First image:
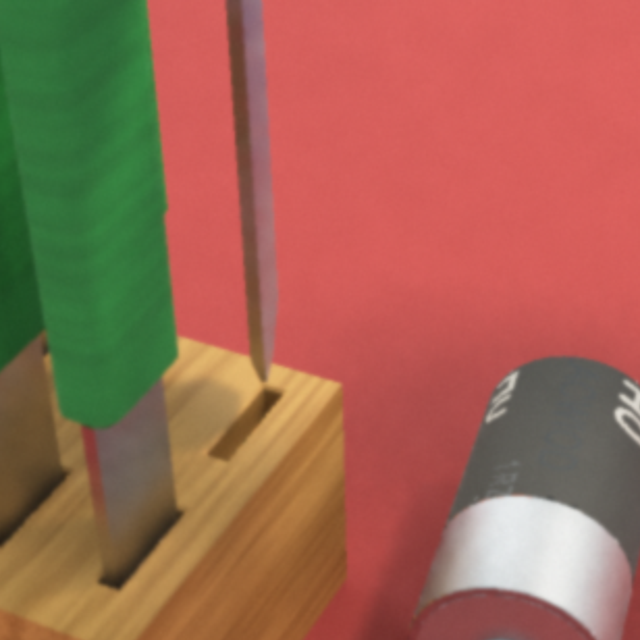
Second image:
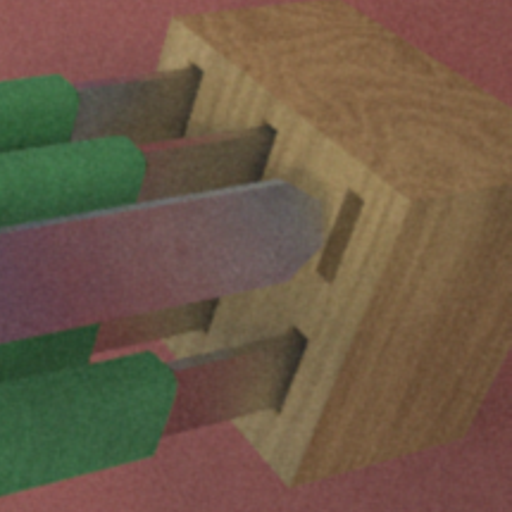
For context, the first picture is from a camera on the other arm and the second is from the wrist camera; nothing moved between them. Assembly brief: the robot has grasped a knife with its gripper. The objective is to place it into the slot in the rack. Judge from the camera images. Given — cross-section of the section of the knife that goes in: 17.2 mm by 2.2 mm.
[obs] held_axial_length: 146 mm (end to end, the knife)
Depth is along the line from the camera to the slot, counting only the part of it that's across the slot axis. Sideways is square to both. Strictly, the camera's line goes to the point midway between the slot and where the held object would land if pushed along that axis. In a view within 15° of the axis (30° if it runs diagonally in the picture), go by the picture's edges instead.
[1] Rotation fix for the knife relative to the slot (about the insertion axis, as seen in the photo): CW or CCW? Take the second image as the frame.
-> CW

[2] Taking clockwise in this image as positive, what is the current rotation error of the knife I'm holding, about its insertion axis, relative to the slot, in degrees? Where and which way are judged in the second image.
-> -21°

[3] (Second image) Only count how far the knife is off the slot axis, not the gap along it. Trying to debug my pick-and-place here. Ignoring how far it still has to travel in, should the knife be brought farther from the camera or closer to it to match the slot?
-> Farther

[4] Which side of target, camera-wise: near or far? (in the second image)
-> Near.

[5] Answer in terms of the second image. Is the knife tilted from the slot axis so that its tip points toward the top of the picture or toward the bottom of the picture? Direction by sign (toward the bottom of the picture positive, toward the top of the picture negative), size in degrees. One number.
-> 0

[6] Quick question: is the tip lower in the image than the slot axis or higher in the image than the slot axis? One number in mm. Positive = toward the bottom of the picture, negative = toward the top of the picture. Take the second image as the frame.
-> -2.9

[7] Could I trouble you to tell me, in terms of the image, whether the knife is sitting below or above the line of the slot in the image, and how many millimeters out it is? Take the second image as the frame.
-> Above, 2.9 mm
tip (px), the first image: (267, 368)
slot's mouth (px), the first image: (245, 421)
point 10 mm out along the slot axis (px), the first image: (241, 372)
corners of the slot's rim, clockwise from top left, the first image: (262, 385), (283, 391), (227, 459), (205, 452)
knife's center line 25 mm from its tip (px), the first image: (258, 236)
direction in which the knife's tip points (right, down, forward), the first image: [0.04, 0.76, 0.65]
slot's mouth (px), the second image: (337, 237)
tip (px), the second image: (320, 223)
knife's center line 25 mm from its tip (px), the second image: (201, 246)
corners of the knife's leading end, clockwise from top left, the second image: (317, 200), (323, 202), (322, 245), (317, 243)
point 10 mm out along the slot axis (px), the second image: (292, 246)
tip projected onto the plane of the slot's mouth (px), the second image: (353, 216)
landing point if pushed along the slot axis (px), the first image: (269, 403)

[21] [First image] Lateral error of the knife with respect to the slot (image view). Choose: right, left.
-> Right

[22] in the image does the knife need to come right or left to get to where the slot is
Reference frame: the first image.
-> left
